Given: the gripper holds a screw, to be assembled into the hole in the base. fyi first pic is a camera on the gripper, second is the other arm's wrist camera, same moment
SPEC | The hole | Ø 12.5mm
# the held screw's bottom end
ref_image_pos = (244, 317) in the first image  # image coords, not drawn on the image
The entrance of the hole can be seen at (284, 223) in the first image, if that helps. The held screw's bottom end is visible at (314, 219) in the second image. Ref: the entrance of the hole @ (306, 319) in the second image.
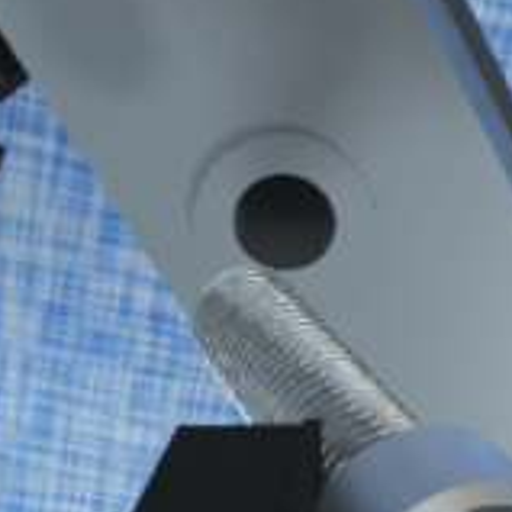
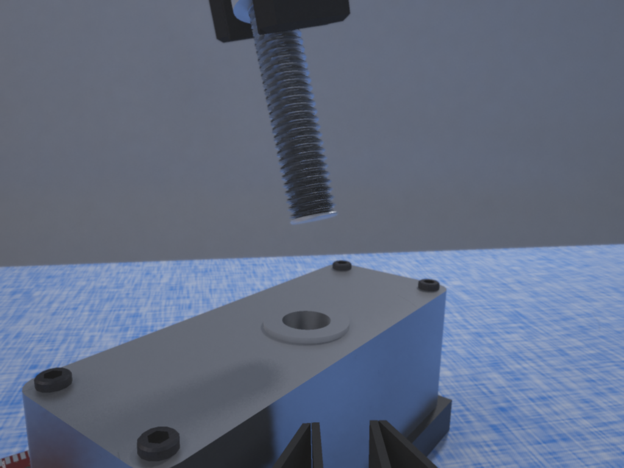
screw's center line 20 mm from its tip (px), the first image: (298, 384)
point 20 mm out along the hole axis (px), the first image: (276, 290)
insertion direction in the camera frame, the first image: [-0.03, -0.49, 0.87]
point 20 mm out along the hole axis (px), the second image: (308, 244)
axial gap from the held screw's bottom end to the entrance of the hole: 27 mm
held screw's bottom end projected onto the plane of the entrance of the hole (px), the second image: (312, 324)
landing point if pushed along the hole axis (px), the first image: (259, 224)
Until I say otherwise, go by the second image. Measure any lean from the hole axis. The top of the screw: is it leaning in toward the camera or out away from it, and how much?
Out away from the camera, 15 degrees
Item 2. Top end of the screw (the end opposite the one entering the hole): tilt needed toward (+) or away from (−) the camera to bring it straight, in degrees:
15°
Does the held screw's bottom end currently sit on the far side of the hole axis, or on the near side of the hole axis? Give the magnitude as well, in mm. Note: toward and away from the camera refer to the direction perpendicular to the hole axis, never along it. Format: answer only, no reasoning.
near side, 3 mm
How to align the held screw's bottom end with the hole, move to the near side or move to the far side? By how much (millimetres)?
far side, 3 mm
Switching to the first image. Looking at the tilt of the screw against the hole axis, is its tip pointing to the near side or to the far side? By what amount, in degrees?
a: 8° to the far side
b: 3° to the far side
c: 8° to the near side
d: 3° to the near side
a
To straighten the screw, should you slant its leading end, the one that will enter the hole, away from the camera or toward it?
toward
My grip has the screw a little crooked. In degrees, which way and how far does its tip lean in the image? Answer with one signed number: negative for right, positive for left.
18°
